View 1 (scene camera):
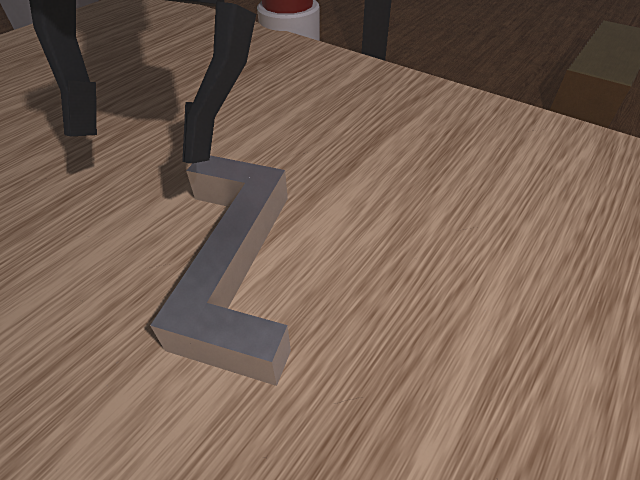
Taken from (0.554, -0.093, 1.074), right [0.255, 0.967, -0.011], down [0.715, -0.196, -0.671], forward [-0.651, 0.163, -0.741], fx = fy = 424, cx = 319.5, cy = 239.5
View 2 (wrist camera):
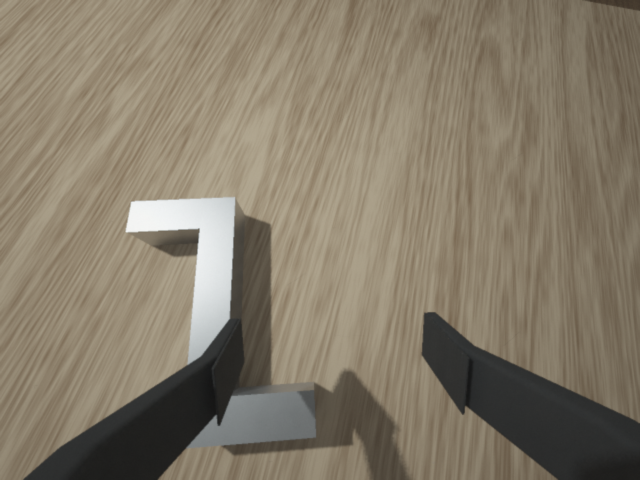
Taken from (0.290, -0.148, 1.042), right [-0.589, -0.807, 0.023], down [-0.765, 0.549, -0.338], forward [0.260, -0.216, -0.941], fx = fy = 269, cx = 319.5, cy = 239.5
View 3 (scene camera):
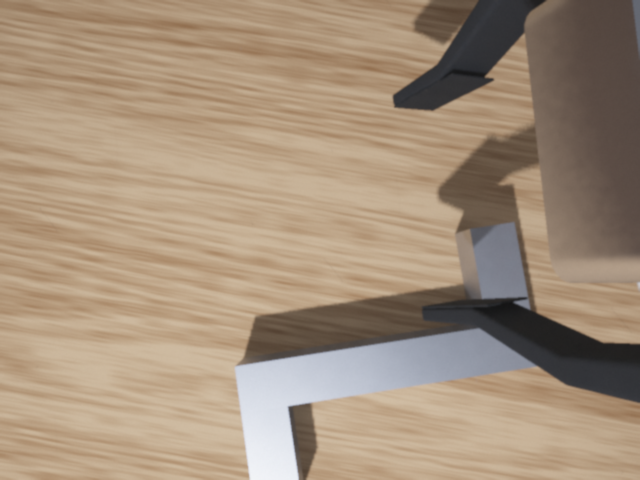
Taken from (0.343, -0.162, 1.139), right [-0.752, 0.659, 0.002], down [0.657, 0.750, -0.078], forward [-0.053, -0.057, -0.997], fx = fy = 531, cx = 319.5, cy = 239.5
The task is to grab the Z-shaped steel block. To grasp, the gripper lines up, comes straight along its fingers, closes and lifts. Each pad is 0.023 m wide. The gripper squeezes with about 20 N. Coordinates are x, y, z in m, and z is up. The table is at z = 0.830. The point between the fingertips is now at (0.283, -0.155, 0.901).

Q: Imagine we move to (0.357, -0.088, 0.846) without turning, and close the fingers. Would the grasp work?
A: Yes.

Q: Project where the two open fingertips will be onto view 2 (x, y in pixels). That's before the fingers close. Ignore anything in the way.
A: (124, 309) and (252, 305)
